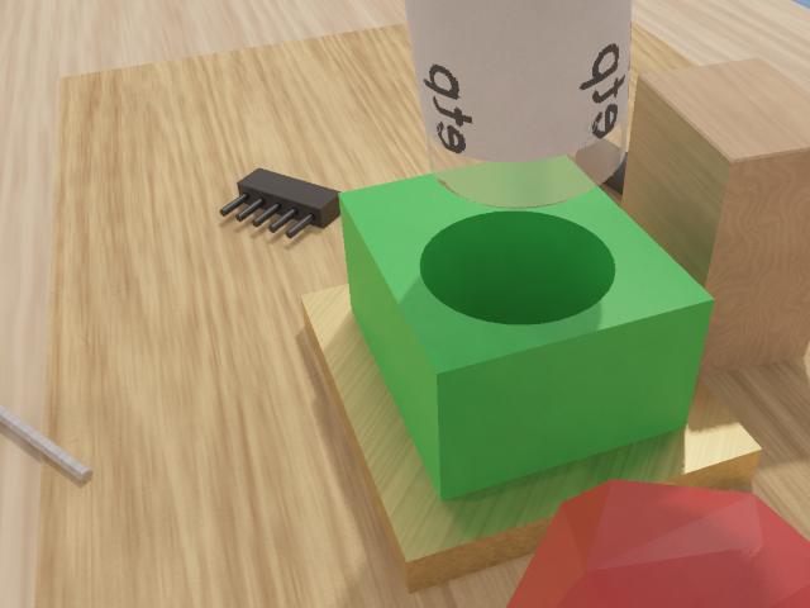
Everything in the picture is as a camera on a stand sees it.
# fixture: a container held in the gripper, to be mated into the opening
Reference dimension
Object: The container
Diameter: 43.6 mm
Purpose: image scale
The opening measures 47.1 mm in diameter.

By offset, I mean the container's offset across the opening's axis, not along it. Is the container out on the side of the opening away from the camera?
Yes
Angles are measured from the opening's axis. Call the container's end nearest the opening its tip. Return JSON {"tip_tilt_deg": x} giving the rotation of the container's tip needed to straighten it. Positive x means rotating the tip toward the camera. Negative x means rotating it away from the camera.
{"tip_tilt_deg": 6}
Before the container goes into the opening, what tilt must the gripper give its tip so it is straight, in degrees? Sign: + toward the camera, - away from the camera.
+6°
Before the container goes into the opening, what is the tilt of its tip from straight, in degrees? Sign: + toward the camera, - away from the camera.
-6°
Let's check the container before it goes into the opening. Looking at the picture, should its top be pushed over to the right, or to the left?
Right
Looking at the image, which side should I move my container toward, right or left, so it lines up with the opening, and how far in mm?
Left, 1 mm
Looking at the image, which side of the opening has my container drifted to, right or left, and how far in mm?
Right, 1 mm
